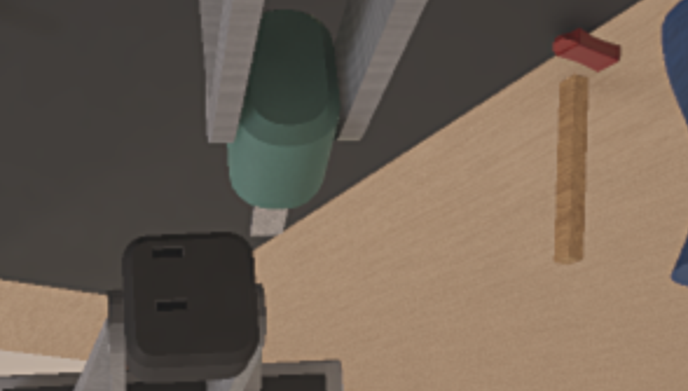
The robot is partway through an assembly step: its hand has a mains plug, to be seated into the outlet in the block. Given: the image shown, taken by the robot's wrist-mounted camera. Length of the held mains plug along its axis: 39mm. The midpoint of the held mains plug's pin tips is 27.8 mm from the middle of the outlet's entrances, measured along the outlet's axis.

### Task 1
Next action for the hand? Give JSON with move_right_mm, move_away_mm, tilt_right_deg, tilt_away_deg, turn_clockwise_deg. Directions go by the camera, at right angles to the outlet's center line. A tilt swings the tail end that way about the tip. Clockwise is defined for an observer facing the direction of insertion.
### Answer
{"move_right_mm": -15.6, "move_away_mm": -10.5, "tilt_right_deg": 6, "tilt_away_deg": -11, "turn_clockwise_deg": -2}
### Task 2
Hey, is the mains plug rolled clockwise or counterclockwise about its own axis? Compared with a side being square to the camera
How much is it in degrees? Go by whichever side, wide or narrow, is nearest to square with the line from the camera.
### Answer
12° counterclockwise
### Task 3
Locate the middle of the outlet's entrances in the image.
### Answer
[169, 278]
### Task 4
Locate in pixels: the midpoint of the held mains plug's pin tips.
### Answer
[264, 205]
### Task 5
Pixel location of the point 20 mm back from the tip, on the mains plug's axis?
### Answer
[274, 141]
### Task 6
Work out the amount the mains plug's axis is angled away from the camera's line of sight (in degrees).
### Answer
35
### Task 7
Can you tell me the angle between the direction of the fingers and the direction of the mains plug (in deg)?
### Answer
6
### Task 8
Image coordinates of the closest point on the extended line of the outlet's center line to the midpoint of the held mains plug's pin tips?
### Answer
[176, 234]
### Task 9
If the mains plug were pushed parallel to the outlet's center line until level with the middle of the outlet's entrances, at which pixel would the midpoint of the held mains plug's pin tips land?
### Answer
[246, 253]
